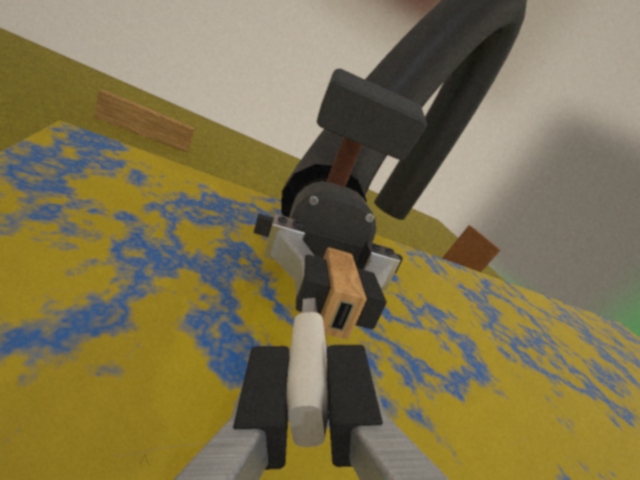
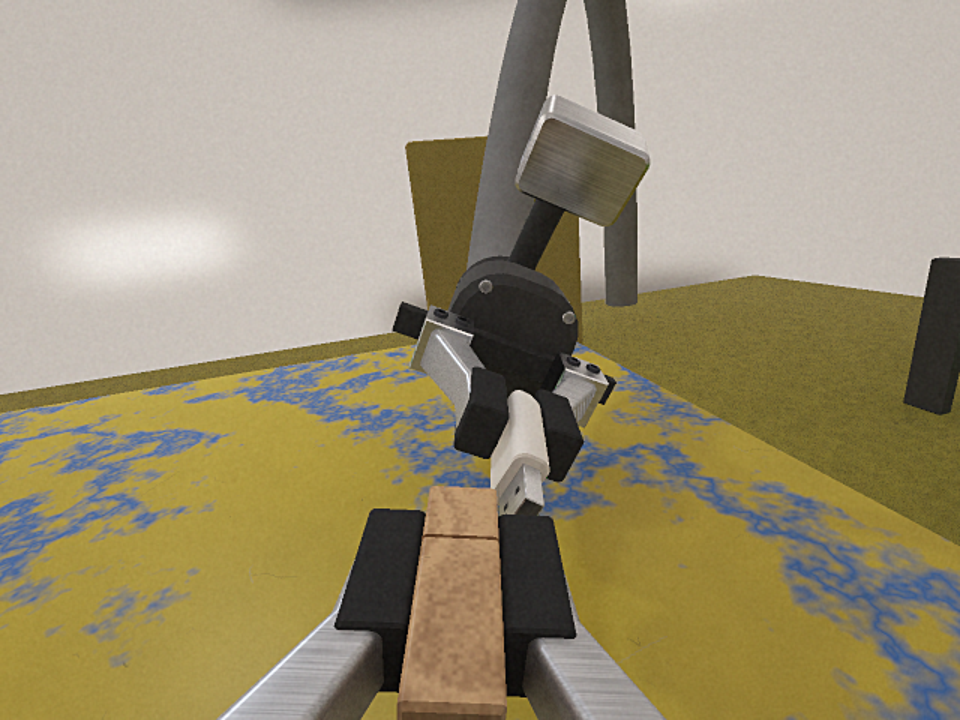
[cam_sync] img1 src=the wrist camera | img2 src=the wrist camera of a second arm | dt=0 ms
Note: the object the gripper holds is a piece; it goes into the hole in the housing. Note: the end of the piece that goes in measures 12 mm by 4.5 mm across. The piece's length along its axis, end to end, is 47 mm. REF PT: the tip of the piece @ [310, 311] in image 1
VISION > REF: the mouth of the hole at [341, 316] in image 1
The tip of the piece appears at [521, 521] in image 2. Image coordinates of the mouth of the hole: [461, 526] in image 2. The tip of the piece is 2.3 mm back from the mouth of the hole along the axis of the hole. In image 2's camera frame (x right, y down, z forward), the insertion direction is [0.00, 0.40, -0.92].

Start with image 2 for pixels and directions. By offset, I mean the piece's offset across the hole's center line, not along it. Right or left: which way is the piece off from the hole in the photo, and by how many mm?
Right, 12.5 mm
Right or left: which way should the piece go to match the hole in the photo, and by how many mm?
Left, 12.5 mm
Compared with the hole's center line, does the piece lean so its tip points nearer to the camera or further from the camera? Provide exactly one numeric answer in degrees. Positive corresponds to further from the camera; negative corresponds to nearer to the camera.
0
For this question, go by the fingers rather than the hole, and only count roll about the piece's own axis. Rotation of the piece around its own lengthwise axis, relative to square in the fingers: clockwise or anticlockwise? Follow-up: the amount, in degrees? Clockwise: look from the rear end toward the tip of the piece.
6° anticlockwise
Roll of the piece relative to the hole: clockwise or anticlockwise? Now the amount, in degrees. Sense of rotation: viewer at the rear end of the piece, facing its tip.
24° anticlockwise
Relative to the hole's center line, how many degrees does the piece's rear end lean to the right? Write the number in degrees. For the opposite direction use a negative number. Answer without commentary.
2
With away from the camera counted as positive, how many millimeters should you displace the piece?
-1.2 mm
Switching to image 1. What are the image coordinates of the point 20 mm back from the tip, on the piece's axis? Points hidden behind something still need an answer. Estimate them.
[309, 348]
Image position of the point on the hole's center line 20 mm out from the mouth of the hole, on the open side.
[348, 353]
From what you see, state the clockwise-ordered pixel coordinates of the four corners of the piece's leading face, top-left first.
[303, 298], [315, 297], [318, 324], [306, 325]
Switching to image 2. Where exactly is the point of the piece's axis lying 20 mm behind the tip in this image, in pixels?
[518, 463]
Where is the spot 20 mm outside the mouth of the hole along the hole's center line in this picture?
[464, 467]
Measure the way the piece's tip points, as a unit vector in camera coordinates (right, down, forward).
[-0.04, 0.41, -0.91]
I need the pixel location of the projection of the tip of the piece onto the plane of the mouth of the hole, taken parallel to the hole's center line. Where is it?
[522, 529]
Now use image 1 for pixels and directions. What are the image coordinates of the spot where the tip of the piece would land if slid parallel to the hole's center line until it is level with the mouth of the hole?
[310, 308]
